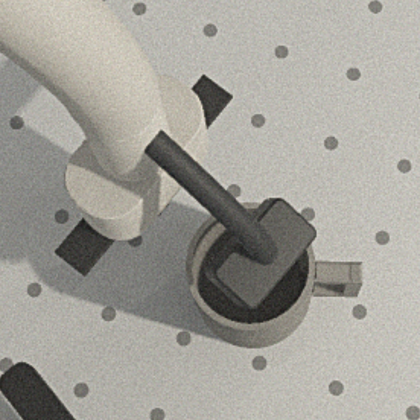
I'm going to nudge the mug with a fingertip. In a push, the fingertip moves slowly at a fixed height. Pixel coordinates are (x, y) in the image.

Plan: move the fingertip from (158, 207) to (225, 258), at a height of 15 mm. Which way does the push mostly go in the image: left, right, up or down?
right

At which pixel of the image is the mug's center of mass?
(262, 280)

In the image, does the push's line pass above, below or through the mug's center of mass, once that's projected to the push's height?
Through it

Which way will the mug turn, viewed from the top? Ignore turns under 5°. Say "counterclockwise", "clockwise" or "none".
none
